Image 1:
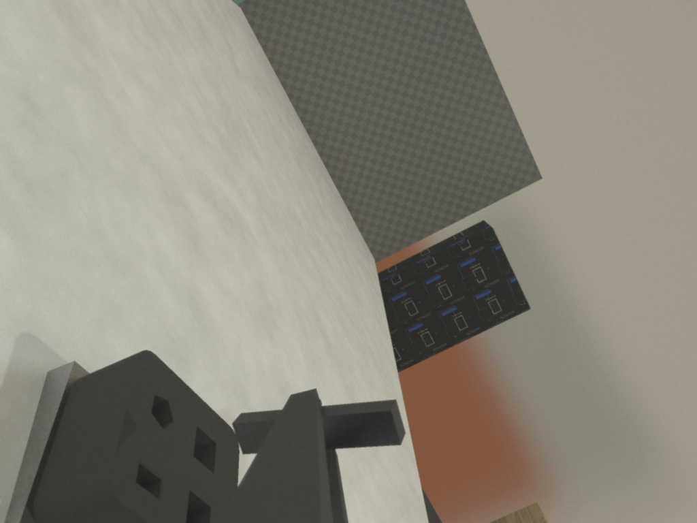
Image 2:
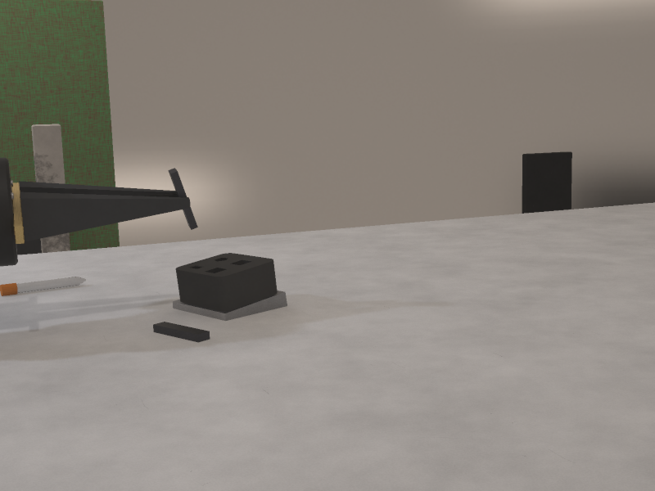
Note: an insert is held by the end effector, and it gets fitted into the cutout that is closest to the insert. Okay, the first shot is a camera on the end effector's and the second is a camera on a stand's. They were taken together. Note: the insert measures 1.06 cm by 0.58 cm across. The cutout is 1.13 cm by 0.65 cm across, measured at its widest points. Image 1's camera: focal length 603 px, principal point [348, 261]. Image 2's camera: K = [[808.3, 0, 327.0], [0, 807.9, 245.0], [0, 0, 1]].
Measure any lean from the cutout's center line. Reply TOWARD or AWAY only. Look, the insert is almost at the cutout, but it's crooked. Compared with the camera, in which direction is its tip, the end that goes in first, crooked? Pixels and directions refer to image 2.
AWAY
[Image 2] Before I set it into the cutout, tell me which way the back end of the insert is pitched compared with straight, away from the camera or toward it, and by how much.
Toward the camera by 12°
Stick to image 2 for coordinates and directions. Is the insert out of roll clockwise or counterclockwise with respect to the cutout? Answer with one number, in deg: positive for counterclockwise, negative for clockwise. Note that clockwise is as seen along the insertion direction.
-26
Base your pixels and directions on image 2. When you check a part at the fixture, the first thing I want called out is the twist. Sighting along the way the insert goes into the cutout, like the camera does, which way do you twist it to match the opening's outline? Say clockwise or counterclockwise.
counterclockwise
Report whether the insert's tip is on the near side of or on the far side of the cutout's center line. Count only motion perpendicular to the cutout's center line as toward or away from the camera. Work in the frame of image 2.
far side
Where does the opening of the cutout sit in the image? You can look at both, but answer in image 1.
[150, 480]
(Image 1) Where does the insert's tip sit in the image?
[241, 433]
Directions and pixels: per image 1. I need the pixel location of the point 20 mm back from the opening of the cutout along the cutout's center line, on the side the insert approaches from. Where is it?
[205, 459]
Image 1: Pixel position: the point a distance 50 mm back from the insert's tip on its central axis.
[398, 422]
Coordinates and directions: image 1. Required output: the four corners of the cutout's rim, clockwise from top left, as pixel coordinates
[140, 462], [163, 479], [160, 498], [137, 481]
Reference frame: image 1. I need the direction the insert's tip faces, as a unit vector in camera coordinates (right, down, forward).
[-0.91, 0.17, 0.37]
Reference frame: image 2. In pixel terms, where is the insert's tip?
[193, 226]
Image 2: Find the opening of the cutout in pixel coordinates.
[196, 267]
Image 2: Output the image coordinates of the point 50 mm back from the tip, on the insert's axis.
[172, 170]
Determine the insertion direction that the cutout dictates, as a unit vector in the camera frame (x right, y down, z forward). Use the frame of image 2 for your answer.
[0.10, 0.97, 0.22]
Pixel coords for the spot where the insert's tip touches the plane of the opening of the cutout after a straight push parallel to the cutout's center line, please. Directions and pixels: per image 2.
[198, 265]
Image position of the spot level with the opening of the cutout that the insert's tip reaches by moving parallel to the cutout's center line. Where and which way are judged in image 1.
[150, 469]
